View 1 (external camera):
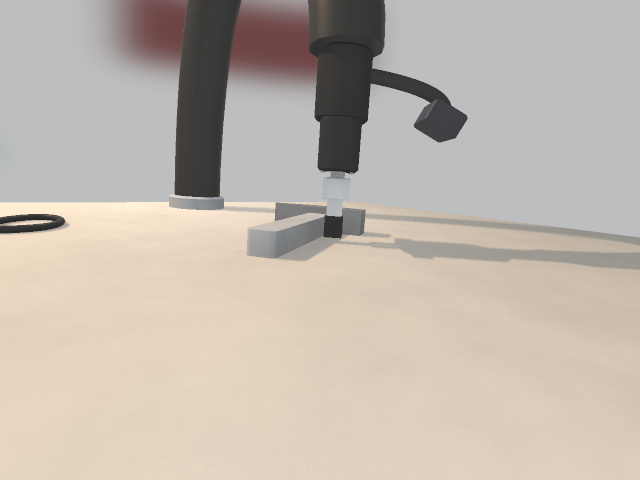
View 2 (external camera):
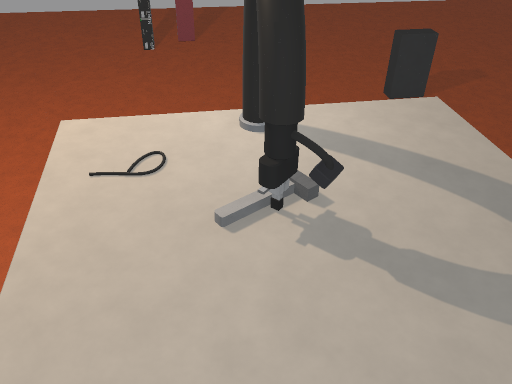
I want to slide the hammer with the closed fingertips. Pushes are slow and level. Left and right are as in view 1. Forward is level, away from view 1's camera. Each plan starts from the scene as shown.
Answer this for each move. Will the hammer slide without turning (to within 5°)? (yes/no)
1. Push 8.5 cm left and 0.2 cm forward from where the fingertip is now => no
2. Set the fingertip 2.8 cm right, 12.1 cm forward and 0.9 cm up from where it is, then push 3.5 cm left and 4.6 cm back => yes
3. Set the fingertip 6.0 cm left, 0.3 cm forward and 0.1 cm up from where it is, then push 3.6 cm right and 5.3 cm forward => no
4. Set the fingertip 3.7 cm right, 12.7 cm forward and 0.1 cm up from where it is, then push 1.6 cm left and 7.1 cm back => no
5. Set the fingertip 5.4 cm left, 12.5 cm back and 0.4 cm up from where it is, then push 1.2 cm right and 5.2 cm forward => yes
